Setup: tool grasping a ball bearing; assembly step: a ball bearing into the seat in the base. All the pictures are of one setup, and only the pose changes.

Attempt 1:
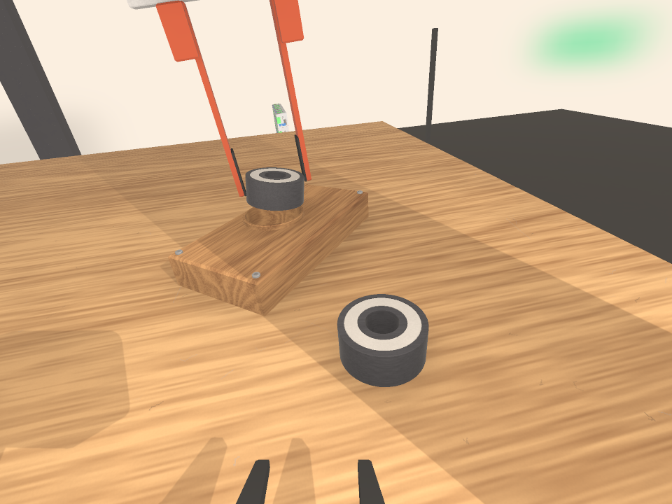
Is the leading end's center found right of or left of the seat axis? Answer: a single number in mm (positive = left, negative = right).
-3.2
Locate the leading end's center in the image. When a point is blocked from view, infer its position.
[275, 200]
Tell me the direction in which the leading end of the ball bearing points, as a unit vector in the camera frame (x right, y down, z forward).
[-0.08, 0.88, 0.47]

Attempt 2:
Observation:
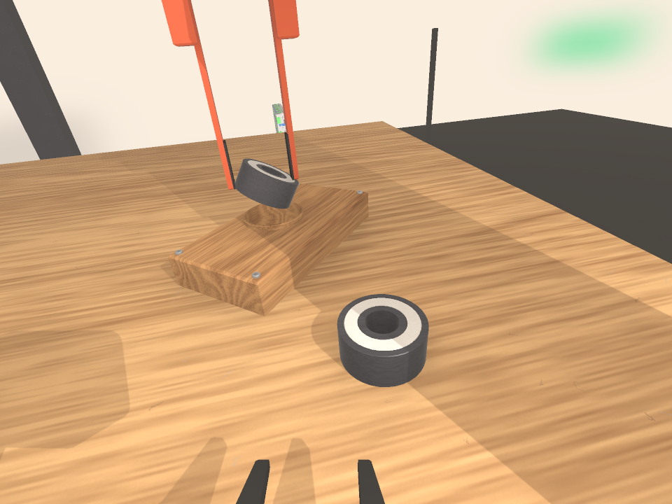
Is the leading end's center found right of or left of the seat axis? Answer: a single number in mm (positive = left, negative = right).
5.9
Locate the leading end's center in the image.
[262, 195]
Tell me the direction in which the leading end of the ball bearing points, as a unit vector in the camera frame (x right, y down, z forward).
[-0.42, 0.85, 0.33]

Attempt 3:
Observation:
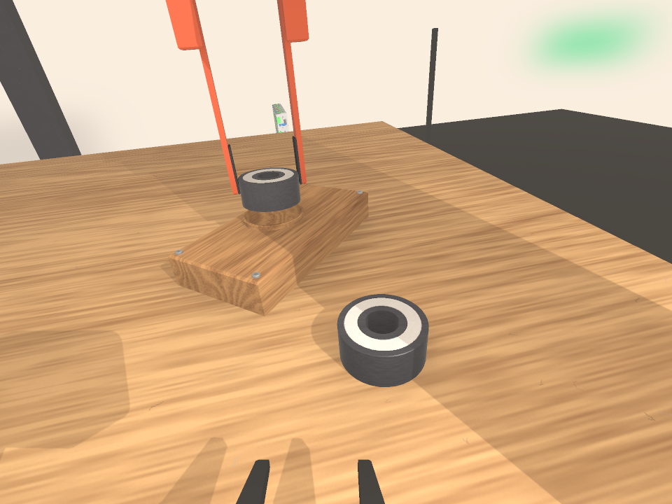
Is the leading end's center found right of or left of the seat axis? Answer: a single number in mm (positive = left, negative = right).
-0.3
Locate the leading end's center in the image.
[271, 201]
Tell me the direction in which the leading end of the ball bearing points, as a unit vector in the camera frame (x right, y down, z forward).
[0.04, 0.88, 0.48]

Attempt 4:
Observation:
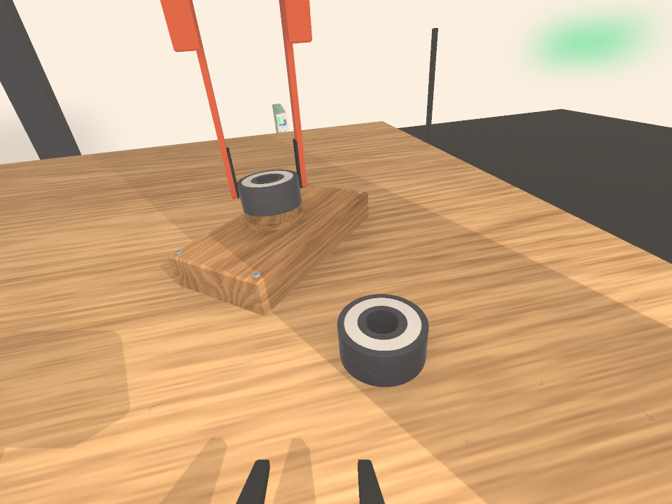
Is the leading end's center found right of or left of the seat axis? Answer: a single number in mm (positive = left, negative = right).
-0.6
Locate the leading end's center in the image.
[272, 204]
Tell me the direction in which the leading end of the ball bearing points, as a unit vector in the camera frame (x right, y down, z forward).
[0.10, 0.87, 0.49]

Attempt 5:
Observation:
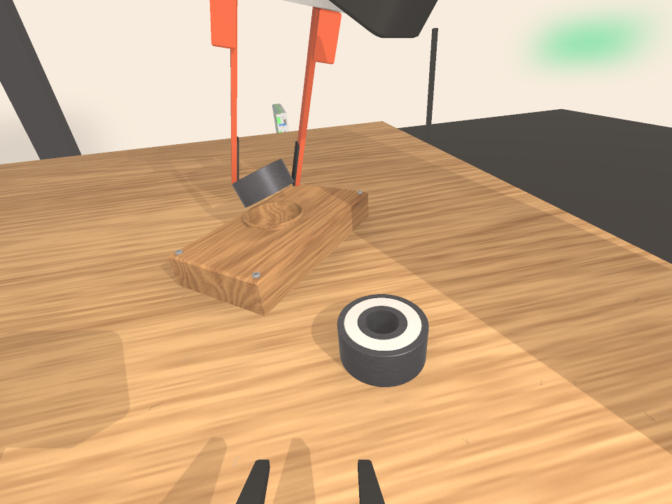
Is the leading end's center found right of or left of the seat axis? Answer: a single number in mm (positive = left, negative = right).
0.4
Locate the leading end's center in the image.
[269, 194]
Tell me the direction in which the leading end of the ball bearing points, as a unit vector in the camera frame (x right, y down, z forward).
[0.45, 0.85, 0.27]

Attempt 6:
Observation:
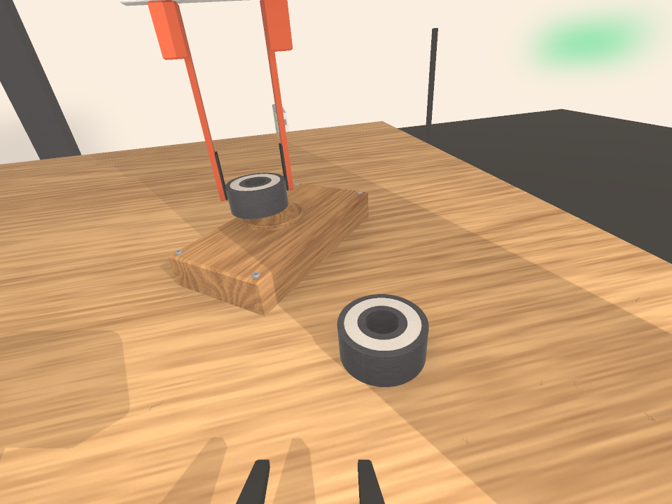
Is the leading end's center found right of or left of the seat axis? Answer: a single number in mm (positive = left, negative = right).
9.3
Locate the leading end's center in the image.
[260, 206]
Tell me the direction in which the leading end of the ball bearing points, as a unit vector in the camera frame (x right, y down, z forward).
[0.07, 0.86, 0.51]

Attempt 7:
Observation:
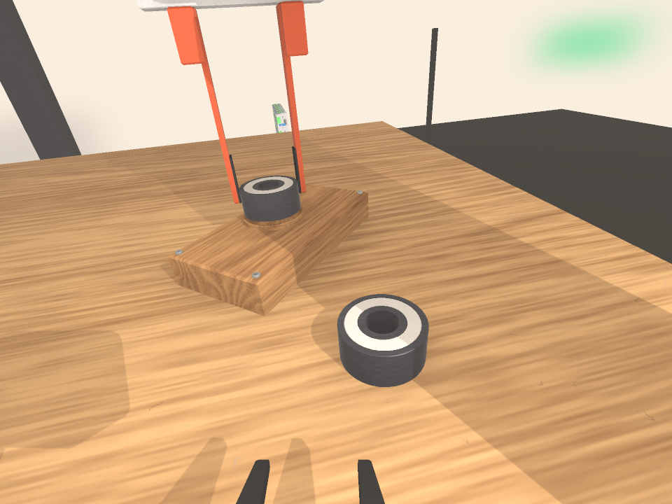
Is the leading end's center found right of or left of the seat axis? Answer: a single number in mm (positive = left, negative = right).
0.0
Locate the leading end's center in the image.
[272, 209]
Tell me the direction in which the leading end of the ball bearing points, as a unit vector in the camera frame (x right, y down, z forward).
[0.07, 0.86, 0.51]

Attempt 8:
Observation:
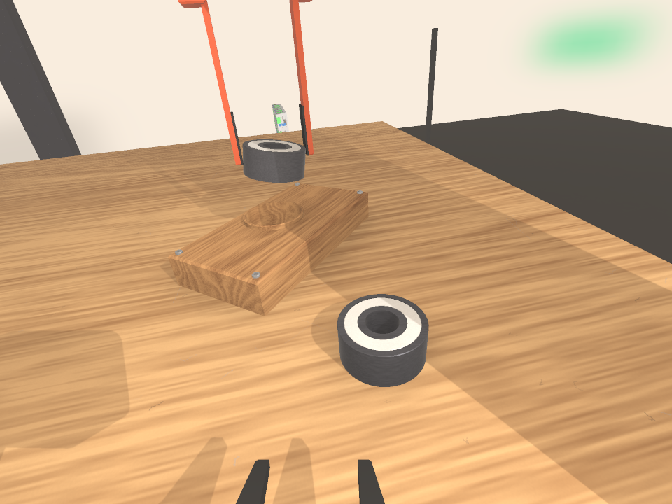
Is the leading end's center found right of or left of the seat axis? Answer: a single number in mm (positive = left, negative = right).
-5.7
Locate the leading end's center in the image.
[274, 173]
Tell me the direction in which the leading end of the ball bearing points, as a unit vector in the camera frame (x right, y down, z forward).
[-0.10, 0.88, 0.47]
